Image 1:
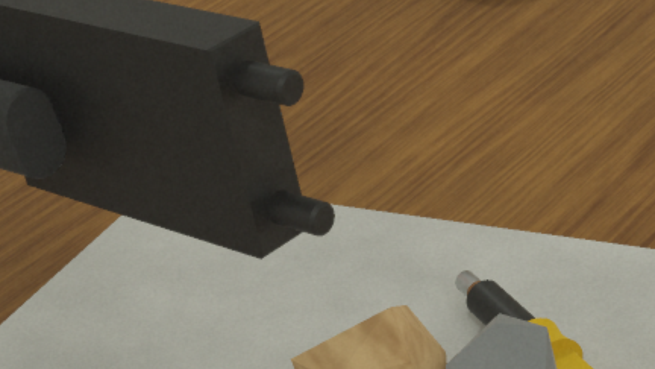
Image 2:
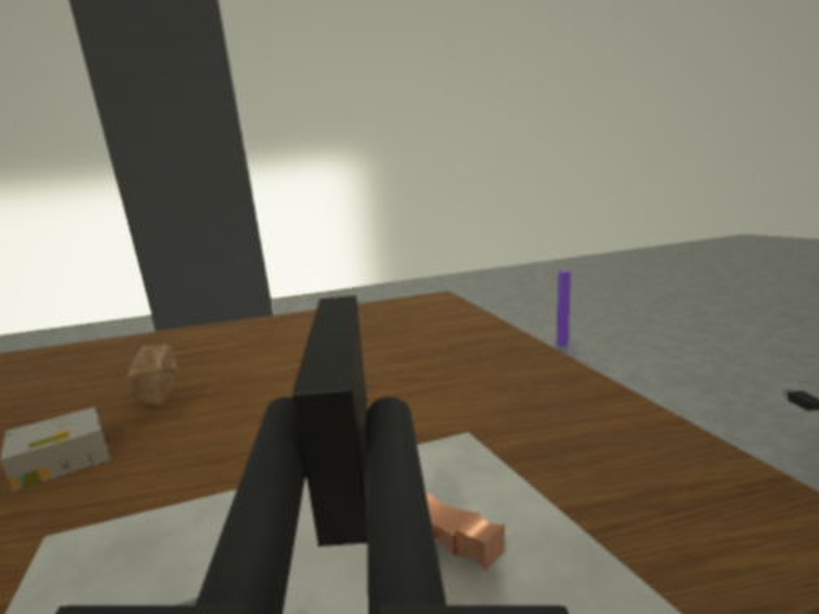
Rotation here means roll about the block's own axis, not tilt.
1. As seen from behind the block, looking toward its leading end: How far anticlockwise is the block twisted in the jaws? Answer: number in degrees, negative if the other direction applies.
5

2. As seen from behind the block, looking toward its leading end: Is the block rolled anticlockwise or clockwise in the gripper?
anticlockwise

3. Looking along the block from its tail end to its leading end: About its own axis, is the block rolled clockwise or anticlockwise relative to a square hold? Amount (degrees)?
anticlockwise, 5 deg
